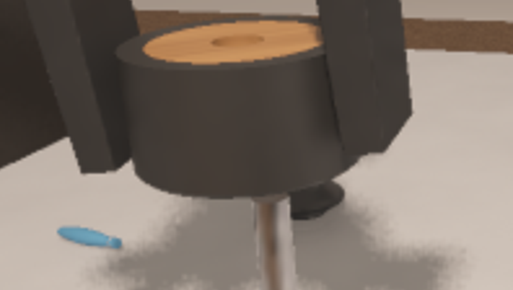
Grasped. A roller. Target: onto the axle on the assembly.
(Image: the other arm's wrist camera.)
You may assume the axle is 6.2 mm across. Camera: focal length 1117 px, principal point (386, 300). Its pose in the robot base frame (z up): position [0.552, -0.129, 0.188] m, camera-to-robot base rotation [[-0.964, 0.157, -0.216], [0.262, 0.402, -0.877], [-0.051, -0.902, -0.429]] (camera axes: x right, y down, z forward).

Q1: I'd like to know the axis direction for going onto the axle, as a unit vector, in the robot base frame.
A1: [0.00, 0.00, -1.00]
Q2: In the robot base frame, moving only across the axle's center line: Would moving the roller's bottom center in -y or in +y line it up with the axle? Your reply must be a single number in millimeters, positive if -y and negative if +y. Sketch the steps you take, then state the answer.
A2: Move right ≈ 2.5 mm, along [-0.99, 0.13, 0.00]
Move away from the camera ≈ 0.1 mm, along [-0.13, -0.99, 0.00]
y: 2.5 × 0.13 + 0.1 × -0.99 = 0.2 mm
So: -0.2
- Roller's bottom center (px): (250, 160)
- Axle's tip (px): (269, 196)
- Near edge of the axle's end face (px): (270, 203)
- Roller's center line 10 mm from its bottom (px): (243, 99)
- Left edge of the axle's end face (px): (250, 198)
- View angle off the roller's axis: 72°
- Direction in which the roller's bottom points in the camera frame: [0.05, 0.90, 0.43]
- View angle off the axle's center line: 70°
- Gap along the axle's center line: 6.4 mm
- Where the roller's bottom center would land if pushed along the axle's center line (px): (254, 198)
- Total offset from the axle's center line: 2.5 mm
